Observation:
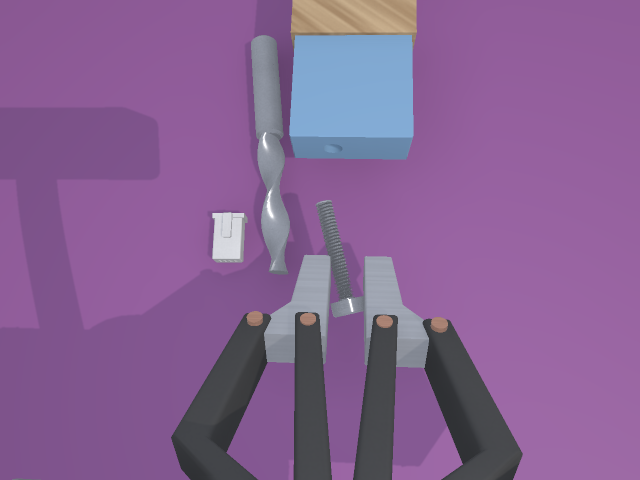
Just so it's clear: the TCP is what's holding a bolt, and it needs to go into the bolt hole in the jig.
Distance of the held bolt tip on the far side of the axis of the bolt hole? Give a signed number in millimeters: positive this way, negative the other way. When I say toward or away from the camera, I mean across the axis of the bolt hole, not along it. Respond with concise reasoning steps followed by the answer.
Tip at [323, 202], bolt hole at [332, 148]
Gap along the axis ≈ 20.6 mm
Pushed straight in, it lands at [325, 148]
Its miss has a component of 0.1 px to the near side
Scale that way ≈ 1.23 px/mm
Offset = 0.1 / 1.23 = 0.1 mm
Answer: -0.1

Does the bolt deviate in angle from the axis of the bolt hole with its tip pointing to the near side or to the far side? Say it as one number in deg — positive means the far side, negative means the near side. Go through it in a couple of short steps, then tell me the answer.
If it were straight, the bolt would be seen about 71° from end-on
It's seen about 77° from end-on
Its back end leans 77 - 71 = 6° to the far side, so its tip points to the near side
Answer: -6

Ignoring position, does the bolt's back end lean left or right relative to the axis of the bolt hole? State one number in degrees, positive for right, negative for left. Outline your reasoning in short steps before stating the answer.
Tip at [323, 202]
30 mm back along its center line: [343, 286]
If it were straight, that would be at [320, 287]
The difference has a component of 23.4 px right
At about 2.98 px/mm, that's 23.4 / 2.98 = 7.9 mm
Its back end leans asin(7.9 / 30) = 15° that way, so its tip points left
Answer: 15
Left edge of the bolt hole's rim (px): [323, 148]
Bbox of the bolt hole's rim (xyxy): [323, 144, 342, 152]
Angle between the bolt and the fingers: 49°
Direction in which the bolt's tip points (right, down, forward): [-0.23, -0.96, 0.16]
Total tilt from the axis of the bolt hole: 16°
